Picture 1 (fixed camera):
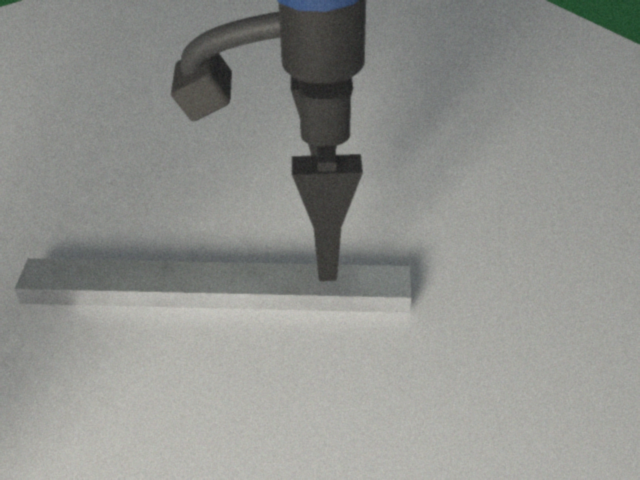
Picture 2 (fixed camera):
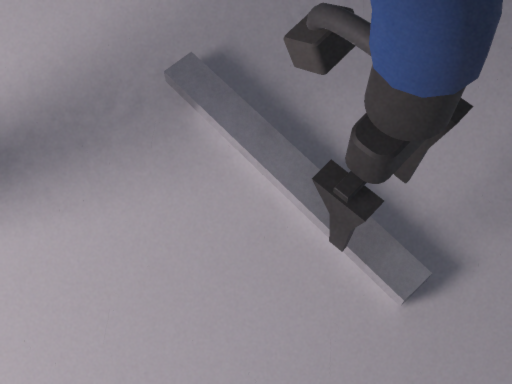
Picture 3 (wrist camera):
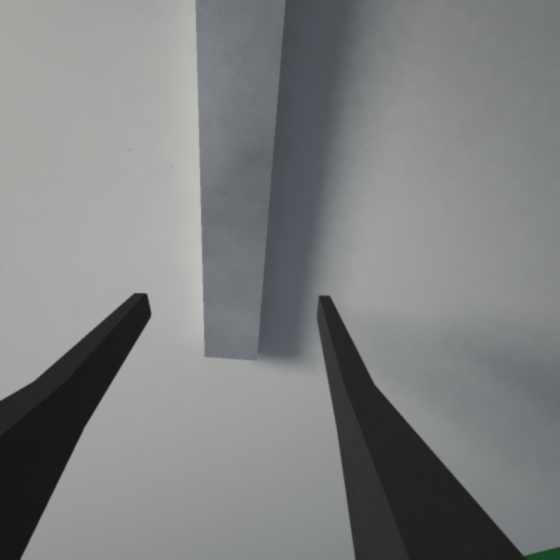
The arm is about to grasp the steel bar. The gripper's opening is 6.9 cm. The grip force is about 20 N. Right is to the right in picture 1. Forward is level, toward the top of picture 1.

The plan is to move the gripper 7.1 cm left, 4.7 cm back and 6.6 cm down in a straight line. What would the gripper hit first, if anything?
The steel bar
